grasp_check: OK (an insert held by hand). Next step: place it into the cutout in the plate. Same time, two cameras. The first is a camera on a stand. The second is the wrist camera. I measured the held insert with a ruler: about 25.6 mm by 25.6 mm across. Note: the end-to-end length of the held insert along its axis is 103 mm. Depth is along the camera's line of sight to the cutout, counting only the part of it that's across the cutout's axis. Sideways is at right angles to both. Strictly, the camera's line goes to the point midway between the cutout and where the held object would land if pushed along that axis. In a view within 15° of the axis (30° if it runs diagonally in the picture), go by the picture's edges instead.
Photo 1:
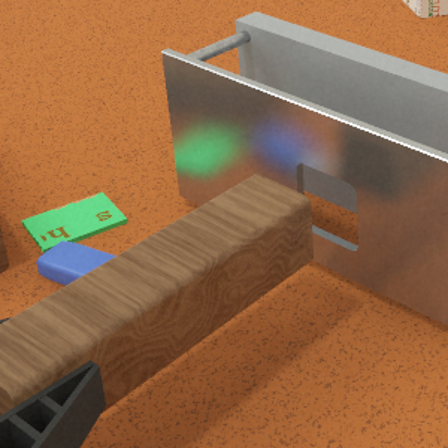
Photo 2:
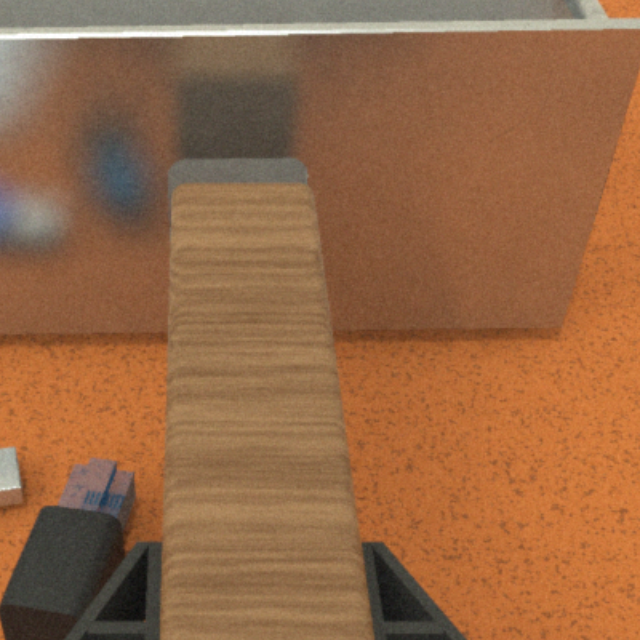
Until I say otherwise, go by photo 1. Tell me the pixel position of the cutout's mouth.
x=327, y=207
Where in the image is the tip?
x=283, y=217
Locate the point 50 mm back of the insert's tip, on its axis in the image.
x=161, y=297
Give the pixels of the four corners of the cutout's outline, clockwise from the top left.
x=295, y=160, x=356, y=186, x=358, y=253, x=299, y=226
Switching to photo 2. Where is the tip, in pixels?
x=240, y=247
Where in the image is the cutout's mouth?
x=236, y=223
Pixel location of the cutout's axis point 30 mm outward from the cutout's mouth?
x=240, y=310
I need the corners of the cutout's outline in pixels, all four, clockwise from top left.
x=166, y=159, x=309, y=157, x=300, y=281, x=171, y=282
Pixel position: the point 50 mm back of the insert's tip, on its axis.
x=249, y=425
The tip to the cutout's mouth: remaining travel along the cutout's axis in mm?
21 mm
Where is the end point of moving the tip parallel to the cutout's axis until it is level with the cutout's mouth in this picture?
x=238, y=189
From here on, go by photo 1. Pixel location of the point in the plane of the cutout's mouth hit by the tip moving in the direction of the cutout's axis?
x=326, y=189
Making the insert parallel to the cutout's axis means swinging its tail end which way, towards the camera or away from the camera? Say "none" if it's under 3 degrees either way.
none
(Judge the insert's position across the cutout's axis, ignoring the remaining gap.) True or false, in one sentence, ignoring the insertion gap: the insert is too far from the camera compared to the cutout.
False, it is not too far from the camera.
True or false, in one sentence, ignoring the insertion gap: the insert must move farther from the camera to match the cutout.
True, it must move farther from the camera.
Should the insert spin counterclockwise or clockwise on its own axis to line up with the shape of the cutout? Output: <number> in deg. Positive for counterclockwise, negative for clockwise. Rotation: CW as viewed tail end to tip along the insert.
+1
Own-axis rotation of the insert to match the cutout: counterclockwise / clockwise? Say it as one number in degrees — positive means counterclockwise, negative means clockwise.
+1
